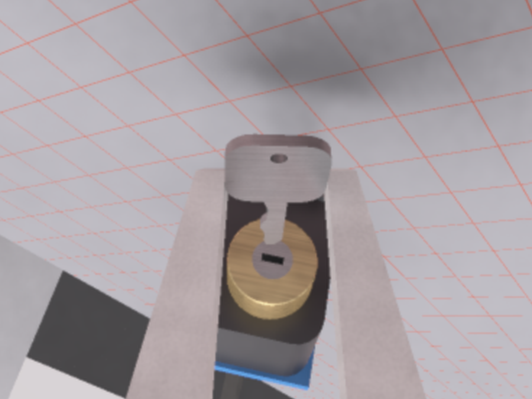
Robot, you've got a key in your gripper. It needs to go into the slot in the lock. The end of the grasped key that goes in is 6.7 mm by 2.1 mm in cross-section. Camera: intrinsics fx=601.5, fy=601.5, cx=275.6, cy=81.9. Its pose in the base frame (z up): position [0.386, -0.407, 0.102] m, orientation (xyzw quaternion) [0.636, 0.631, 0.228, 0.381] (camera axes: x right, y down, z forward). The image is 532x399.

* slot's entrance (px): (272, 259)
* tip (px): (269, 241)
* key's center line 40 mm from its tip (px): (277, 164)
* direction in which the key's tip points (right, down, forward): [-0.06, 0.65, 0.76]
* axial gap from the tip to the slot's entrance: 16.8 mm
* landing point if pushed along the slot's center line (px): (266, 262)
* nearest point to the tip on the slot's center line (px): (275, 237)

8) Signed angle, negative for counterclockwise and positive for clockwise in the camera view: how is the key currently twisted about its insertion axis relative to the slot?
-11°

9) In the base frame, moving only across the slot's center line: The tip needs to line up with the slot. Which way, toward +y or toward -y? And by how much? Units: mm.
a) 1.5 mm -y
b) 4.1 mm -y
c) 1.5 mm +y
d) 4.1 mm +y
c

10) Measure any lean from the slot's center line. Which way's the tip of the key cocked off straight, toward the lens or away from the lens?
Toward

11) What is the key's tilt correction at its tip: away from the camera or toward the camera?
The tip needs 3° away from the camera.

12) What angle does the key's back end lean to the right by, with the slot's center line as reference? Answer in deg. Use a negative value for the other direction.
-1

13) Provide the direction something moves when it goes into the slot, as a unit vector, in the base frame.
[0.99, -0.17, 0.00]

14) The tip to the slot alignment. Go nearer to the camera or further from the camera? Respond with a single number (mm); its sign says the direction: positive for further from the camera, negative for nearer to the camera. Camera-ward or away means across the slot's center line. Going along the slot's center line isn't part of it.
+1.5

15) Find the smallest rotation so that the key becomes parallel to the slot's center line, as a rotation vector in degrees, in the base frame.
[1, 3, -1]
